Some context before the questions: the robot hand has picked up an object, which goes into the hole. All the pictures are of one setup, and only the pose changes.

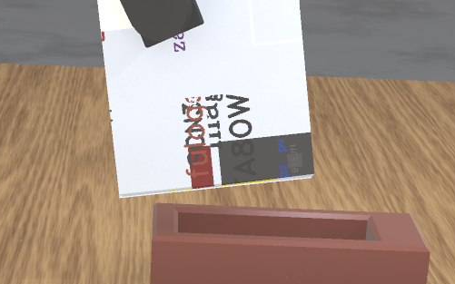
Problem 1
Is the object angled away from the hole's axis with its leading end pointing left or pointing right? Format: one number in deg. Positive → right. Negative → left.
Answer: 9
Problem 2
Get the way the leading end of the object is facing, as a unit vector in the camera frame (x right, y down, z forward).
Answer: [0.10, 0.98, 0.16]
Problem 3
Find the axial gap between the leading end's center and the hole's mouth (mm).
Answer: 15.8

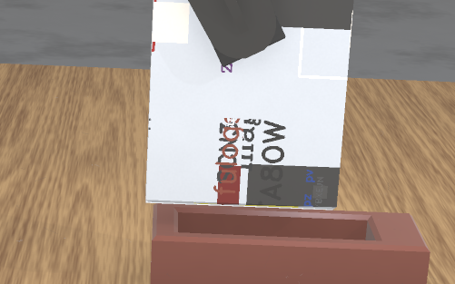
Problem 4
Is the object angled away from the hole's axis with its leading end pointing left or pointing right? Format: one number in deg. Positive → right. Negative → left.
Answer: 0
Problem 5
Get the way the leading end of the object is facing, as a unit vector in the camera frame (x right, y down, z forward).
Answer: [-0.05, 0.95, 0.30]
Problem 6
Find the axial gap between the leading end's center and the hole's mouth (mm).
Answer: 8.0

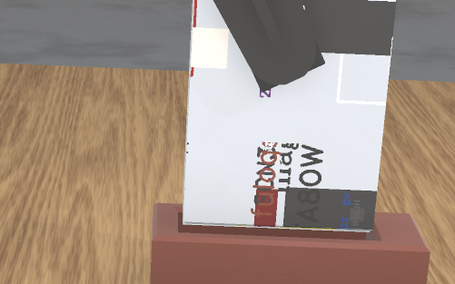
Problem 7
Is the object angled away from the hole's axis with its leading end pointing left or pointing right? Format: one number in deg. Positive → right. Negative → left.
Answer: 0
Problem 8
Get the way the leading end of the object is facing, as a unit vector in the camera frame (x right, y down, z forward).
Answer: [-0.05, 0.93, 0.36]
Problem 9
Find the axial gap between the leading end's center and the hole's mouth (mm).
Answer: 1.6

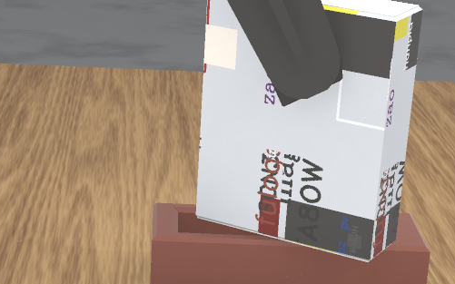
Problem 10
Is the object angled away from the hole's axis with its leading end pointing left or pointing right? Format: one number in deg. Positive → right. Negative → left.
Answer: 0
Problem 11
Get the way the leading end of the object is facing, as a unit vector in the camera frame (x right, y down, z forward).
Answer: [-0.05, 0.91, 0.40]
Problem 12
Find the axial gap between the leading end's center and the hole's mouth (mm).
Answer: 2.5

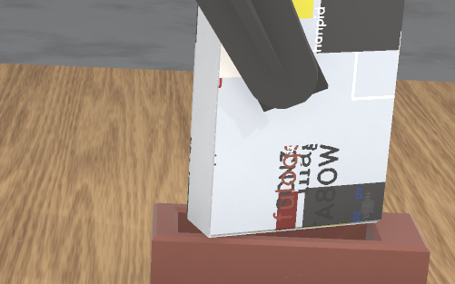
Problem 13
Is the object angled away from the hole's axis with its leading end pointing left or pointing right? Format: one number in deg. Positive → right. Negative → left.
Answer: 0
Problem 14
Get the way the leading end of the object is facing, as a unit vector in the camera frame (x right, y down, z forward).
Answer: [-0.05, 0.93, 0.37]
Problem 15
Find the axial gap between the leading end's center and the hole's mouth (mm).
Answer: 1.2

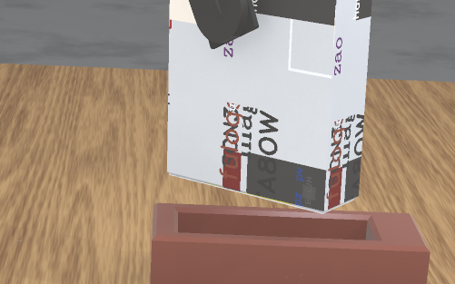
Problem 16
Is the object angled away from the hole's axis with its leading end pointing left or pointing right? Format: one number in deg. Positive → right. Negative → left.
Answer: 2
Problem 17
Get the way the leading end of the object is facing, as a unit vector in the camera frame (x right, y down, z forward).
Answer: [-0.02, 0.93, 0.36]
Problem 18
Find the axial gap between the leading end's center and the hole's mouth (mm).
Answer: 14.4

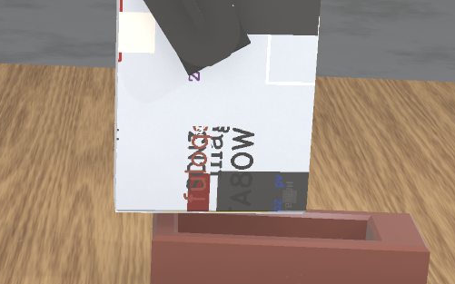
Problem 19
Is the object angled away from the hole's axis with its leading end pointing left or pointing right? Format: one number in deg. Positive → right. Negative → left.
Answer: 1
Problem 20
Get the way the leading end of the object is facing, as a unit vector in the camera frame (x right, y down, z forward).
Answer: [-0.04, 0.94, 0.35]
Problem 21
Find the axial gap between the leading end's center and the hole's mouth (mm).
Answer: 6.1

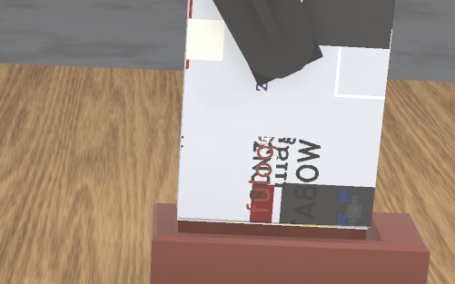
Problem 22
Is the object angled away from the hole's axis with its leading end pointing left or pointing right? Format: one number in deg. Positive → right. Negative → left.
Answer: 0
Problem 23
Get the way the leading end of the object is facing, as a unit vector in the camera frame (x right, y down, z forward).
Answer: [-0.06, 0.93, 0.35]
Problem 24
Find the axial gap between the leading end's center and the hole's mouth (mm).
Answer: 5.5
